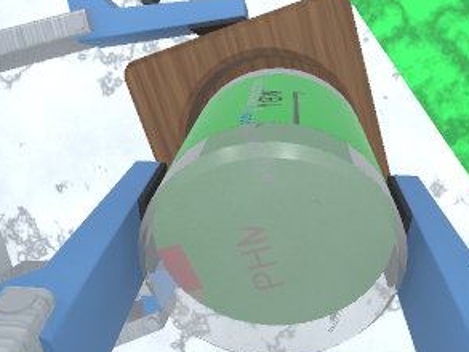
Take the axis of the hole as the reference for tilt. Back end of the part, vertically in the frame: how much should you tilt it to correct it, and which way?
14°, up

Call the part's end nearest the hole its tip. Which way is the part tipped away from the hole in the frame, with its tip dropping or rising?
rising

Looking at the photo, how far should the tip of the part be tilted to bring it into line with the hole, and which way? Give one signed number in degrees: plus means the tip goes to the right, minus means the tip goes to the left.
4°

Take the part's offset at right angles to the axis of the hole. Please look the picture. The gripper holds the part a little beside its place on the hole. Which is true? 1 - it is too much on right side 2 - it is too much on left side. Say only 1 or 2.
1

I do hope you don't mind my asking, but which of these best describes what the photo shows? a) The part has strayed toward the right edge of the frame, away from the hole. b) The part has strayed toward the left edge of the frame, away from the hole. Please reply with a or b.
a
